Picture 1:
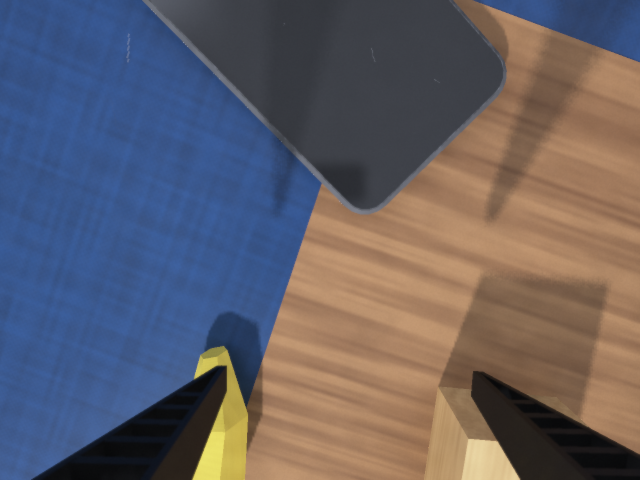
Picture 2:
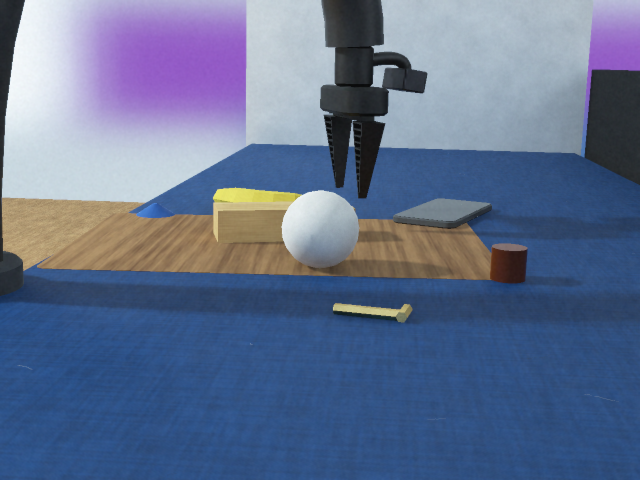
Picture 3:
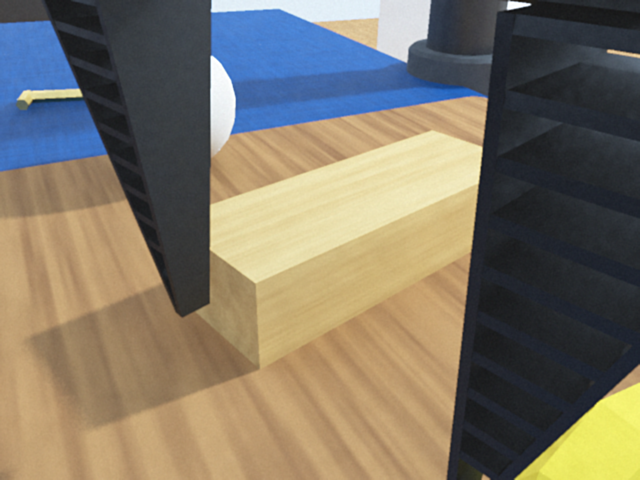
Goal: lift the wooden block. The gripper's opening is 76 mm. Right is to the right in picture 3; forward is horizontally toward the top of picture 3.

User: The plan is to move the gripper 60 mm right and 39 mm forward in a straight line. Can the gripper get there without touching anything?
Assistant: Yes
